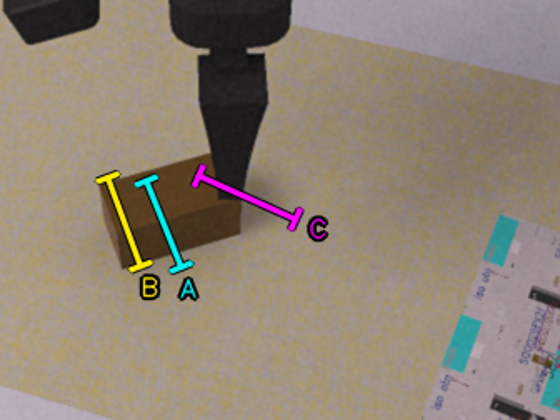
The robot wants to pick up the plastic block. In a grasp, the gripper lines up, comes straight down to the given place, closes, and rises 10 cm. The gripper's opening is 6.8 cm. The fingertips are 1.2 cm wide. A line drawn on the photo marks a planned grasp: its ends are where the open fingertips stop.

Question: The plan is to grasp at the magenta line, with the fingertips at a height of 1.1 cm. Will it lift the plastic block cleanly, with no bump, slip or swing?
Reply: No.
